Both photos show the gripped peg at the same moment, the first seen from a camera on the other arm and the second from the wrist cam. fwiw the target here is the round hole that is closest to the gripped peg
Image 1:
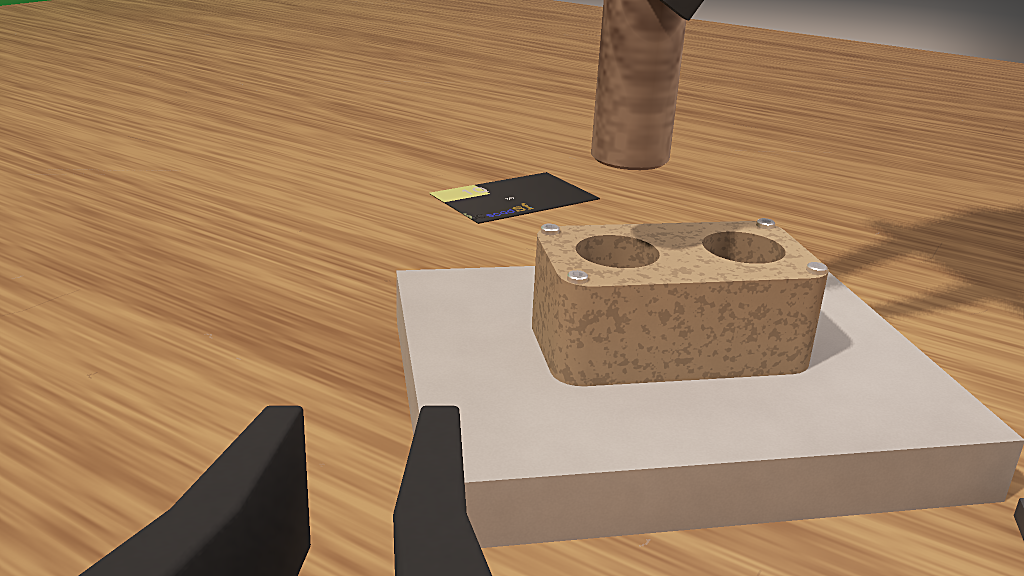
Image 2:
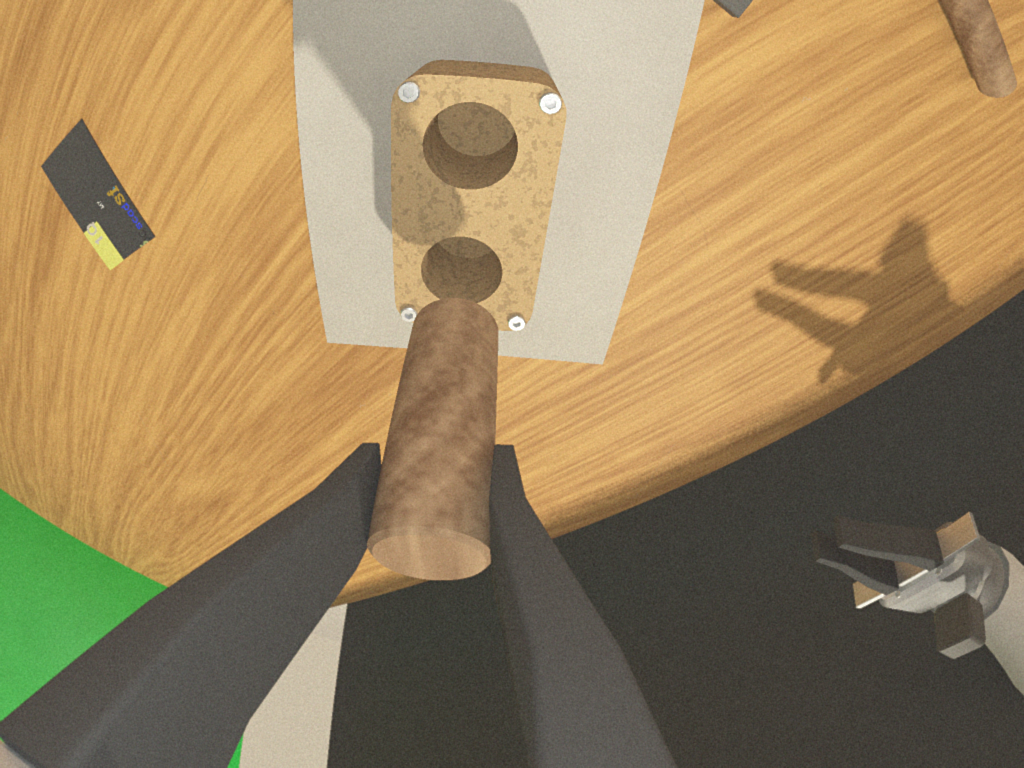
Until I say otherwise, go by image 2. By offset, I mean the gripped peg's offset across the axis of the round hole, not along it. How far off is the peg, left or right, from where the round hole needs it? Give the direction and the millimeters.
1 mm right
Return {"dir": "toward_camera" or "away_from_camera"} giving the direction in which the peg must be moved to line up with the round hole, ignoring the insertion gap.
{"dir": "away_from_camera"}
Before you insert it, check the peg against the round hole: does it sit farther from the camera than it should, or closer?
Closer
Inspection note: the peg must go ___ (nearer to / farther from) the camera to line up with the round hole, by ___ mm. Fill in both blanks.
Farther from, 1 mm
